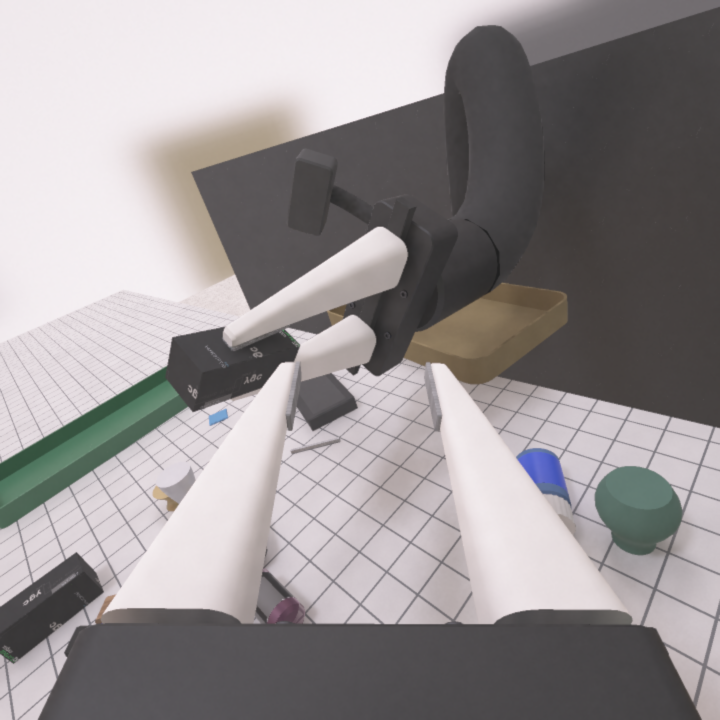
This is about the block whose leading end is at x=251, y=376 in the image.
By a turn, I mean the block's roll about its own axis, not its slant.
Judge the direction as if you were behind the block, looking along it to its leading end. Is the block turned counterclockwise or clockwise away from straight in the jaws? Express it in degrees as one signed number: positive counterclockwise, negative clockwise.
12.8
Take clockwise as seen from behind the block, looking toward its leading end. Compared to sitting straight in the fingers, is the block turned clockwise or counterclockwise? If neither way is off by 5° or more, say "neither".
counterclockwise
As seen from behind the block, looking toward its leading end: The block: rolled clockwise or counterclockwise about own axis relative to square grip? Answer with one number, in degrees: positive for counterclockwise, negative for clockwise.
12.8
